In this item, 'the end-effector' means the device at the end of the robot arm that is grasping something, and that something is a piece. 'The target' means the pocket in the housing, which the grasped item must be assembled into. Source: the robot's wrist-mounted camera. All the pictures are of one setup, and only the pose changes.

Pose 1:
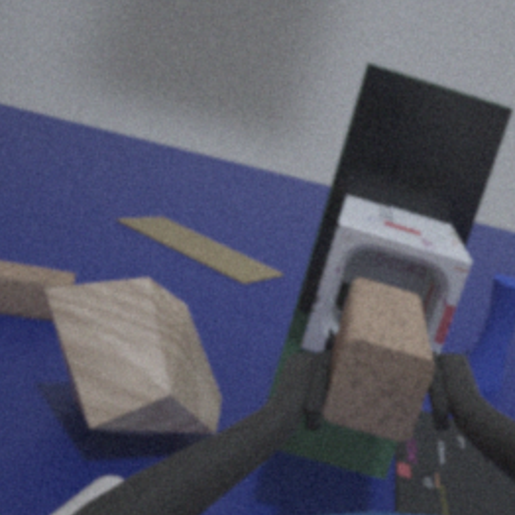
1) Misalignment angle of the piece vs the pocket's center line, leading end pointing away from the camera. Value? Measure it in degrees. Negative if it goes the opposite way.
0

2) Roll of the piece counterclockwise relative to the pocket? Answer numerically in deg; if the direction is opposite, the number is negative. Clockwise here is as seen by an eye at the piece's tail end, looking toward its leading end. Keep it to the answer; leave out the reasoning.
0

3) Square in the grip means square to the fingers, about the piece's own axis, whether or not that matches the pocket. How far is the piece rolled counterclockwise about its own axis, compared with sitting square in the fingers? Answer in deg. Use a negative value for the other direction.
-17

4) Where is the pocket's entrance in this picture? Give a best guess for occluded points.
(385, 306)

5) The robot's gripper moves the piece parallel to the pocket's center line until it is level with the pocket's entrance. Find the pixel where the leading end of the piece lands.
(378, 310)

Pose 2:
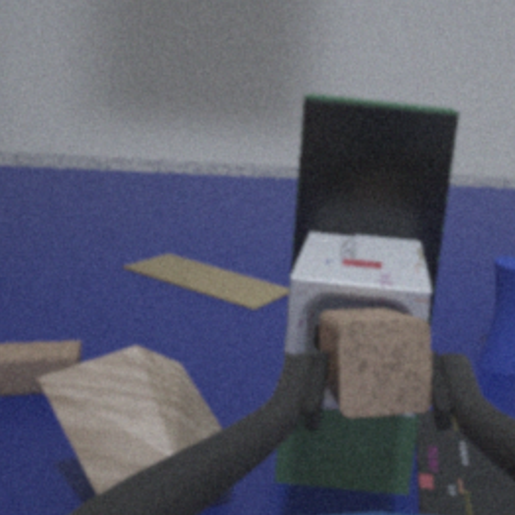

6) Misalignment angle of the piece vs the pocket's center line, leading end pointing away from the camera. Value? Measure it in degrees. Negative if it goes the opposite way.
19

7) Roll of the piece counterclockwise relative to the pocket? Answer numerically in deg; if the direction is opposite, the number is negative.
6

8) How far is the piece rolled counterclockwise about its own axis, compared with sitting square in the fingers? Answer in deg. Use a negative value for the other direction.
2

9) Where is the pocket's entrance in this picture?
(354, 349)

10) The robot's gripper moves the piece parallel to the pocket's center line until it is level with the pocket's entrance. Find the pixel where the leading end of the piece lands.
(356, 338)

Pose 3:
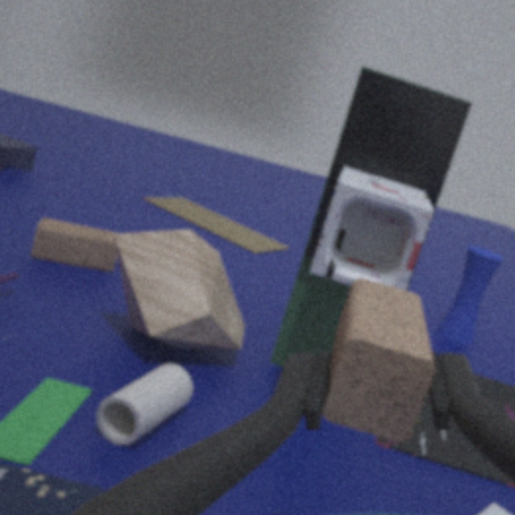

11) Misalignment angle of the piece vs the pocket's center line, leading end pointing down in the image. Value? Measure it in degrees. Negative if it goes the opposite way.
0

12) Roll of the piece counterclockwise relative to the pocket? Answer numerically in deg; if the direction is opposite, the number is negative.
0

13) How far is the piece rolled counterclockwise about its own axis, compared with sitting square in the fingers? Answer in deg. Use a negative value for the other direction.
-18

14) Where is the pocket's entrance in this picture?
(371, 242)

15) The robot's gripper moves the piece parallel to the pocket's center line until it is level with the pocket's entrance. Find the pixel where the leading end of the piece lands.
(377, 251)

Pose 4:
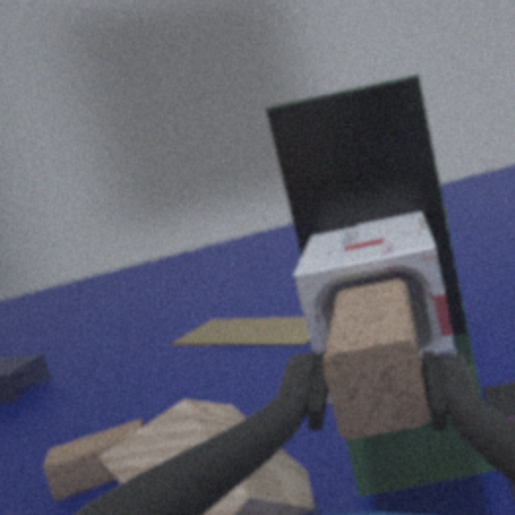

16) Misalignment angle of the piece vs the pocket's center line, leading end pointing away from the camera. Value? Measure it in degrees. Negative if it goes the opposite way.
0

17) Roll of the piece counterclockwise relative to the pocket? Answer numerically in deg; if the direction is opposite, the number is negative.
0

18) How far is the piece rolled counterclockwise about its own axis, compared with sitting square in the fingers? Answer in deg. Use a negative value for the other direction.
12

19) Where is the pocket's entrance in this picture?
(378, 327)

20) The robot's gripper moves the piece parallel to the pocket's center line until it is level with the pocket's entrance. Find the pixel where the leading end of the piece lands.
(376, 318)

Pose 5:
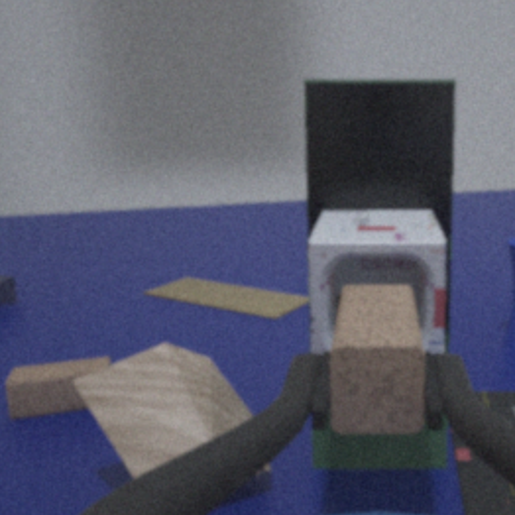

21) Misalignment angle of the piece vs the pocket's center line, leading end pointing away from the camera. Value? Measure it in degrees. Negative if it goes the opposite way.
0

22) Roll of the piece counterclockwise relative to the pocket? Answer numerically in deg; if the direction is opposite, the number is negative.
0

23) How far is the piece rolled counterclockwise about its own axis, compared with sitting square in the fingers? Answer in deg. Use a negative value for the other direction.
0

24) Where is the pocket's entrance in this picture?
(377, 307)

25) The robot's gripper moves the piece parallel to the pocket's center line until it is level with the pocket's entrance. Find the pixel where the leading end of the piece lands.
(377, 307)

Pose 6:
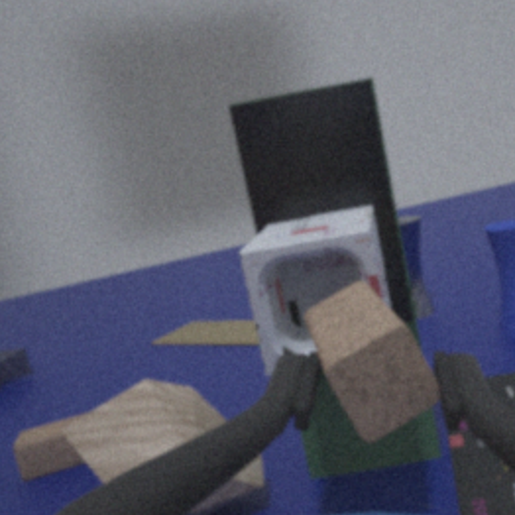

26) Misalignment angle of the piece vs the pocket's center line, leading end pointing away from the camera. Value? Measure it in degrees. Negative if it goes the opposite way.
5

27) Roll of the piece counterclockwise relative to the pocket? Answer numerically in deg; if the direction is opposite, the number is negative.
17

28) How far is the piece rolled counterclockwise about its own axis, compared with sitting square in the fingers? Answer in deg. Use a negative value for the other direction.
28

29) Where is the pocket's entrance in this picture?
(316, 304)

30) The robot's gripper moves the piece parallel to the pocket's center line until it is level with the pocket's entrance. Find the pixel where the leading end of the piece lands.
(352, 309)

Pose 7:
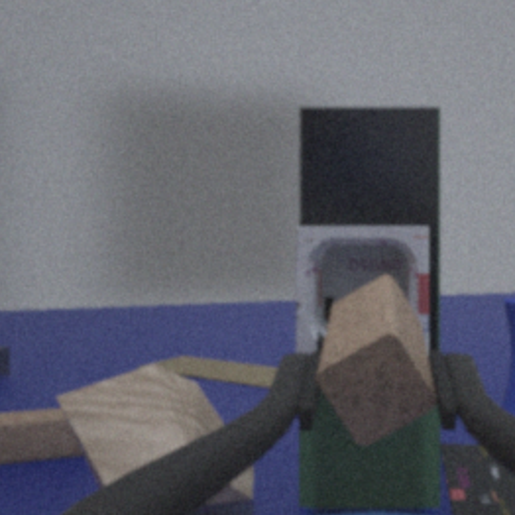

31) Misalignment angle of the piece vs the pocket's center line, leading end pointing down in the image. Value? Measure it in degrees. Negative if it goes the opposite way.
-12

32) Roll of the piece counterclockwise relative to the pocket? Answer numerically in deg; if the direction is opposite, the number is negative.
31

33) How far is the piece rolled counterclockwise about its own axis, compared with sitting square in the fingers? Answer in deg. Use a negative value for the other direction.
31

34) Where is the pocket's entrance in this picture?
(361, 293)

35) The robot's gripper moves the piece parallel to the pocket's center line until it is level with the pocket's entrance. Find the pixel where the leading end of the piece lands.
(377, 312)
